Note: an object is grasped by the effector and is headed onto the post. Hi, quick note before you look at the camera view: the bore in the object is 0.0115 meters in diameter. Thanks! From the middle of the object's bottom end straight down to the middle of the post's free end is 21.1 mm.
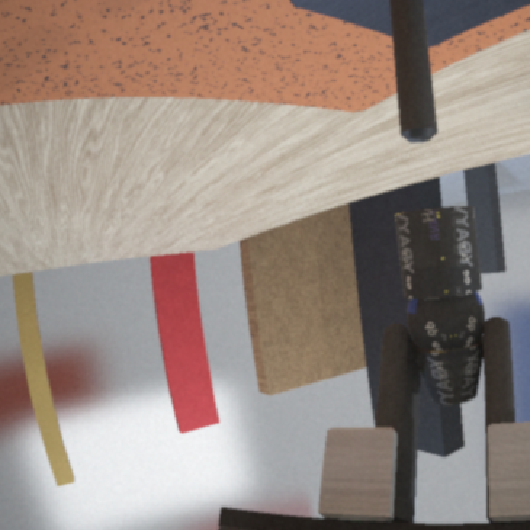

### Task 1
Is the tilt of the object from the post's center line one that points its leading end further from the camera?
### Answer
No
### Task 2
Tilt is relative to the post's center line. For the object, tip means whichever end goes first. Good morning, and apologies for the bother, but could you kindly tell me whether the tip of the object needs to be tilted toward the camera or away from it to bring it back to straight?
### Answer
Away
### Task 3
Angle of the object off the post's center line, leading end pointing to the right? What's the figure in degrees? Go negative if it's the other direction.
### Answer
-1
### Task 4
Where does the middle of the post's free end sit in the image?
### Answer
[419, 139]
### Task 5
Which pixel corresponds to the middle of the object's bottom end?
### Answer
[434, 210]
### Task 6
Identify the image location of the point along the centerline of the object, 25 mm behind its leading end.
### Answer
[443, 299]
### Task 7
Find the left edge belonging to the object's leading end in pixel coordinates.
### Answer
[394, 215]
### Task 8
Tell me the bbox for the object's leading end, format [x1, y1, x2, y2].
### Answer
[394, 205, 473, 215]
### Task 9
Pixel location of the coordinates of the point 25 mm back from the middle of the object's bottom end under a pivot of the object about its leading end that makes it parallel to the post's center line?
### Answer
[442, 299]
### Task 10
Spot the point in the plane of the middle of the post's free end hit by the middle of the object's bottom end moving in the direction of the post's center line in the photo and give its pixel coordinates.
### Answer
[426, 138]
